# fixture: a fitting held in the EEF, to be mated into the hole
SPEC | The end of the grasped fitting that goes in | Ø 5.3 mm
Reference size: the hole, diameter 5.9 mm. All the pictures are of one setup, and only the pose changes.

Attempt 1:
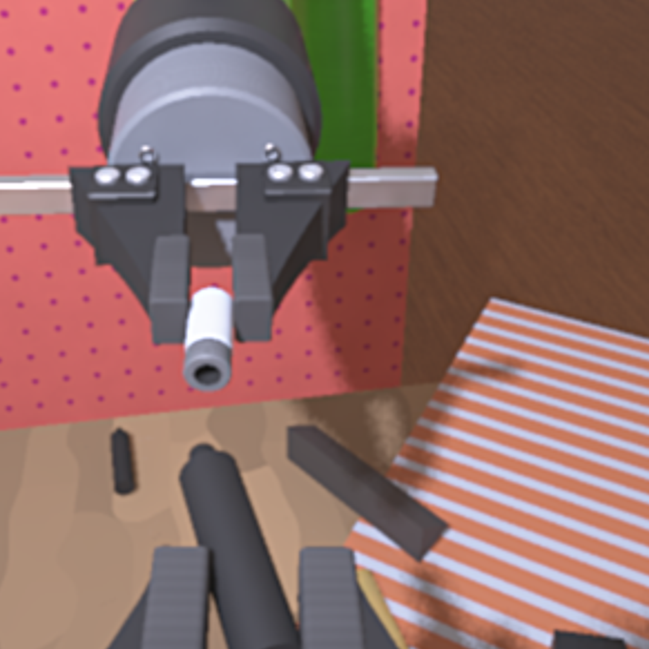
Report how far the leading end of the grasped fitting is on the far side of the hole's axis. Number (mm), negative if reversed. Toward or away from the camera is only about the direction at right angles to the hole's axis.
-3
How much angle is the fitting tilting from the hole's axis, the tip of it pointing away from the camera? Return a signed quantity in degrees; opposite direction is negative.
3
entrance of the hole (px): [207, 374]

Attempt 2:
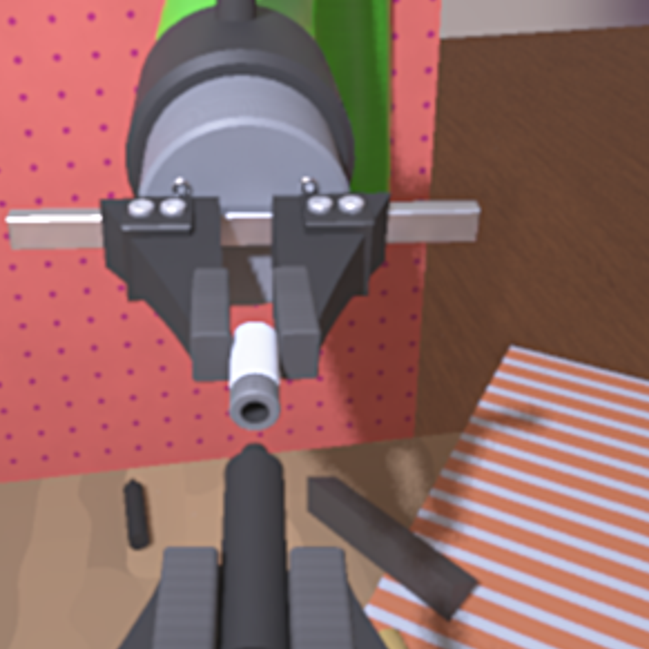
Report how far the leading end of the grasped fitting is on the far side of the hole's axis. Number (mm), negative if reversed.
0
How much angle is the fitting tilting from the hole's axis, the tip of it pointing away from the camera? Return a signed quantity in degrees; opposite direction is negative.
0
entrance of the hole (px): [254, 412]

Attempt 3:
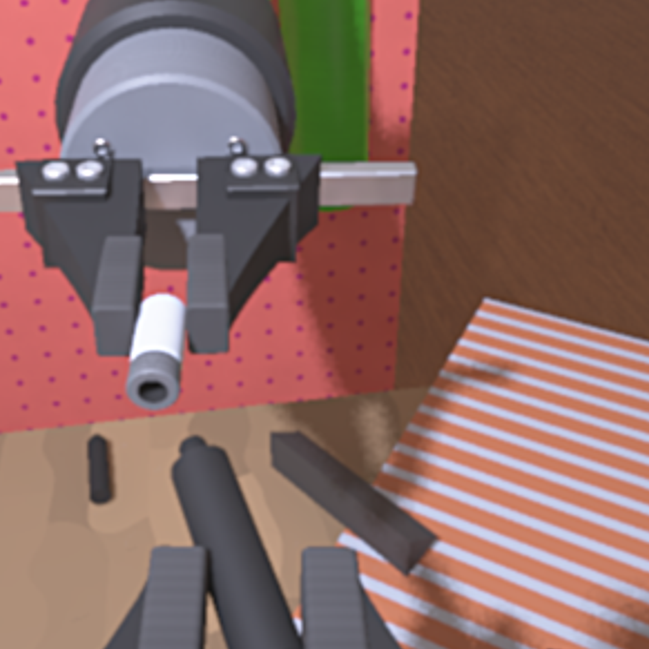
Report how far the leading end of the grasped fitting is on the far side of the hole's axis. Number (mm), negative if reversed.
4
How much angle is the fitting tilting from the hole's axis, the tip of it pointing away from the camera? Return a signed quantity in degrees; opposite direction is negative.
-1
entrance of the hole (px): [152, 391]

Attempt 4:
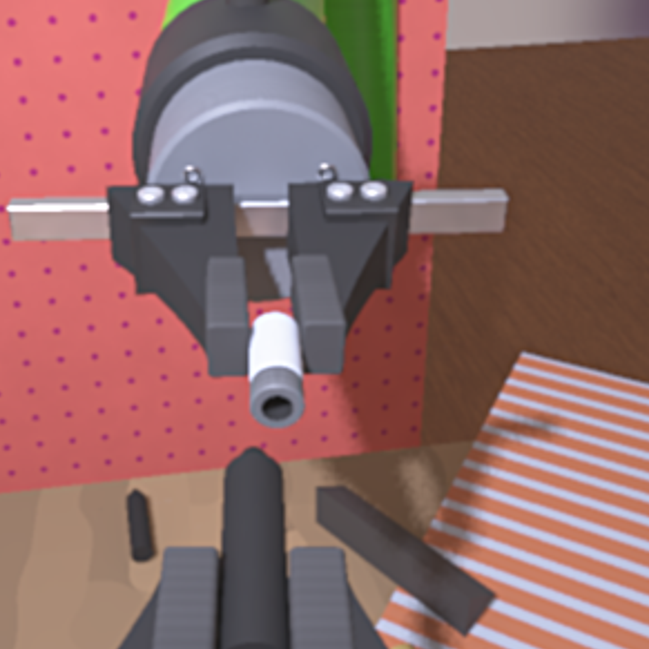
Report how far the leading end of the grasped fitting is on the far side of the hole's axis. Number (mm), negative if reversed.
11
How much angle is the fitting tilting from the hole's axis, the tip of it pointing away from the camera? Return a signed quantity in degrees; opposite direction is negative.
1
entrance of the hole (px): [277, 408]

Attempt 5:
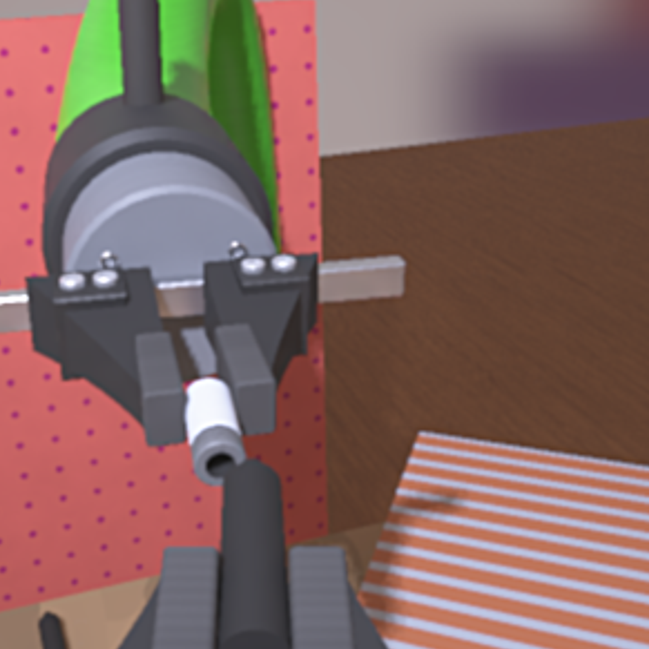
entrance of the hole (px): [220, 465]
